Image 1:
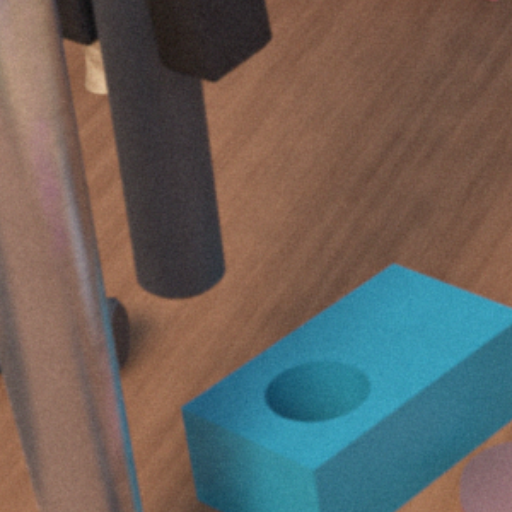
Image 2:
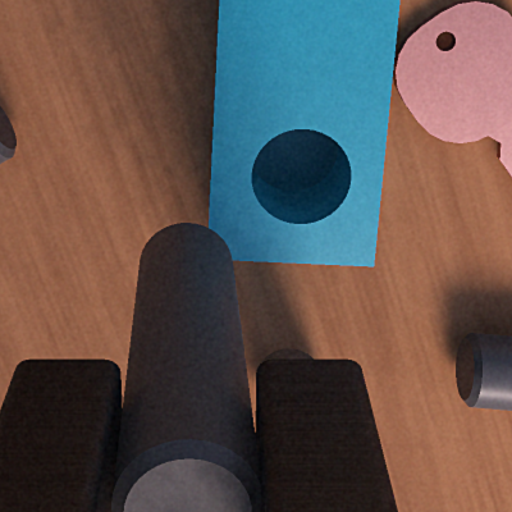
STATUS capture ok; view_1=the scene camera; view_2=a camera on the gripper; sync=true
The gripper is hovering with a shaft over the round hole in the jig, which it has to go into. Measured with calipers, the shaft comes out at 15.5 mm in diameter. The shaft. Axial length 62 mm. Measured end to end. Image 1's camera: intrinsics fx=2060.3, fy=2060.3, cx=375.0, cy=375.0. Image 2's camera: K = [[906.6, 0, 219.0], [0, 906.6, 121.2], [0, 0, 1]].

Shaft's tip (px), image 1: (182, 278)
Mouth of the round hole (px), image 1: (317, 390)
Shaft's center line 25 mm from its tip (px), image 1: (164, 152)
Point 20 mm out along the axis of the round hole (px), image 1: (304, 294)
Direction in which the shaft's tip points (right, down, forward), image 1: [0.06, 0.81, 0.58]
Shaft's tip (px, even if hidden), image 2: (186, 263)
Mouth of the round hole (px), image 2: (301, 177)
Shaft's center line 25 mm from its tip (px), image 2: (186, 335)
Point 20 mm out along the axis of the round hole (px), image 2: (311, 214)
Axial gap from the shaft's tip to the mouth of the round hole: 21.1 mm
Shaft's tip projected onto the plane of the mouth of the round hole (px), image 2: (190, 218)
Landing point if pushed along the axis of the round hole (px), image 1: (199, 378)

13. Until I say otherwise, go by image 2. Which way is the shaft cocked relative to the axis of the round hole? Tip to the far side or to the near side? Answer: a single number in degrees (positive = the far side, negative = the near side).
0

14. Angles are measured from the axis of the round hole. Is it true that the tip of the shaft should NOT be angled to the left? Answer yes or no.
yes

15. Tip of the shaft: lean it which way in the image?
Right

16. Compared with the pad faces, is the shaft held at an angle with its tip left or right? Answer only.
Left

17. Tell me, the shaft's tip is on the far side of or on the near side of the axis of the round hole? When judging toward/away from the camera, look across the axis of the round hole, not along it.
Far side

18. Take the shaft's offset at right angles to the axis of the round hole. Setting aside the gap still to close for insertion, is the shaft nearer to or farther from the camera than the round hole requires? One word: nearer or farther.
farther

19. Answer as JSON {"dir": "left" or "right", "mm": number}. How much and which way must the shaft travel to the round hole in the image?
{"dir": "right", "mm": 21.5}

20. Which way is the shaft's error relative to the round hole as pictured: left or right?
Left

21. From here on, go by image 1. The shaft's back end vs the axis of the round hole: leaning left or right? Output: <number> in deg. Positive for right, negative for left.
1
